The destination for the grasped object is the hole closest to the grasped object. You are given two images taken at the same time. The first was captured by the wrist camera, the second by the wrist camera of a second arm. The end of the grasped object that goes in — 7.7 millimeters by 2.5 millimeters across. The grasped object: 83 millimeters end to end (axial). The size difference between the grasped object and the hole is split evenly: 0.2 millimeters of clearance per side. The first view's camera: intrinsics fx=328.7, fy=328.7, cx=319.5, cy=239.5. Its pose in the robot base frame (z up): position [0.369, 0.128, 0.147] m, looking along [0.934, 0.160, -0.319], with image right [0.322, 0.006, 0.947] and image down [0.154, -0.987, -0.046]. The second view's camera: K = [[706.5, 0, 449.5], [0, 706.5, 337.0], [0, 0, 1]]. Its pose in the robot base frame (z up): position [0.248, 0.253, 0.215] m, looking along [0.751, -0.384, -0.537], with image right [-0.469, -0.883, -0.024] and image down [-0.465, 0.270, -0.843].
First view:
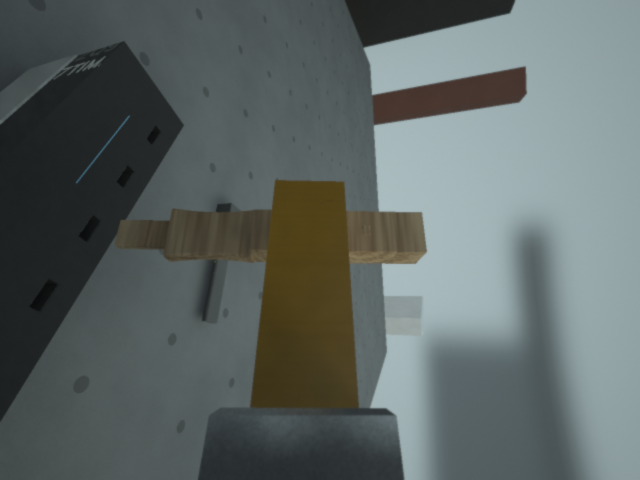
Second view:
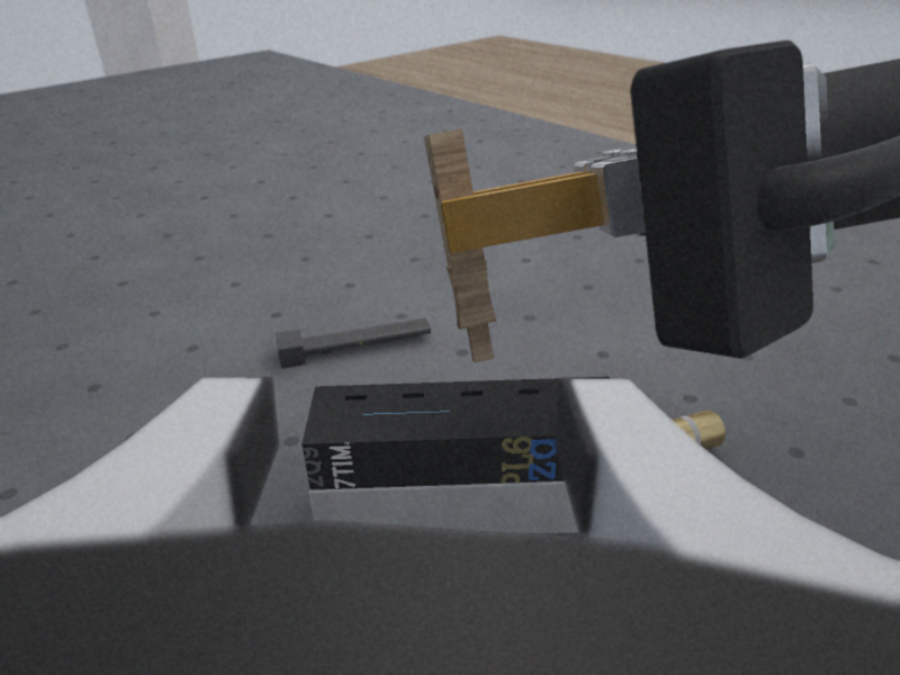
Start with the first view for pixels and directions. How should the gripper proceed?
Swing the grasped object's back end 5 degrees up in the image and 20 degrees closer to the camera, pivoting on its tip. Roll it 14 degrees clockwise, as seen from its back end. Move the grasped object 2.4 mm up in the image and 4.3 mm farther from the camera. Then push it straight in.
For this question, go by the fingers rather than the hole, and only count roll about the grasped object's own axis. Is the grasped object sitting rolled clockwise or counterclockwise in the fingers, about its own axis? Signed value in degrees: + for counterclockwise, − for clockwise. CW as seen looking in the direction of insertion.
+14
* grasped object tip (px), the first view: (119, 234)
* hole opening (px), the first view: (90, 228)
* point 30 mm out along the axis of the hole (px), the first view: (170, 221)
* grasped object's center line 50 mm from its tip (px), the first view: (302, 237)
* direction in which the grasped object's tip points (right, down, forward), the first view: [-1.00, -0.02, -0.03]
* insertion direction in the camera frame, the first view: [-0.95, 0.05, 0.32]
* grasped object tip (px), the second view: (483, 360)
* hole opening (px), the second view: (471, 393)
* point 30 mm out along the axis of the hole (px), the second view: (470, 327)
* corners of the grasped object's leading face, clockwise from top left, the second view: (472, 361), (492, 357), (494, 358), (474, 363)
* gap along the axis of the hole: 16.4 mm
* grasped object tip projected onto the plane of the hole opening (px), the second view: (483, 395)
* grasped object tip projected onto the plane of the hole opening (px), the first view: (77, 237)
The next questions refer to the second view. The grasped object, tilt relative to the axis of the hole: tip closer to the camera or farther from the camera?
closer
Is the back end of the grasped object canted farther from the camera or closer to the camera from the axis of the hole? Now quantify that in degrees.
farther, 18 degrees
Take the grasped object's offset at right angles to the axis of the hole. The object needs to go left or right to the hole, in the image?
Left
